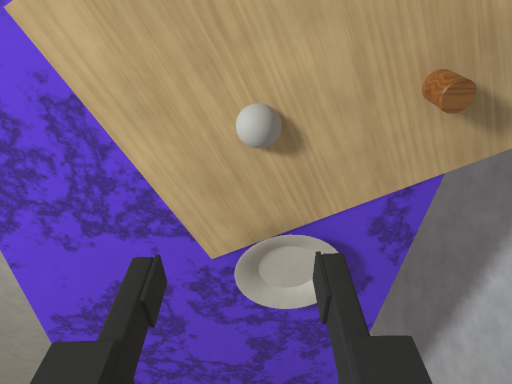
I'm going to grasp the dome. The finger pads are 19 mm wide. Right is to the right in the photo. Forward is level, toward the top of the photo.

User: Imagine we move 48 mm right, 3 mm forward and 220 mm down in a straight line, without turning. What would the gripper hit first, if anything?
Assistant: The dome
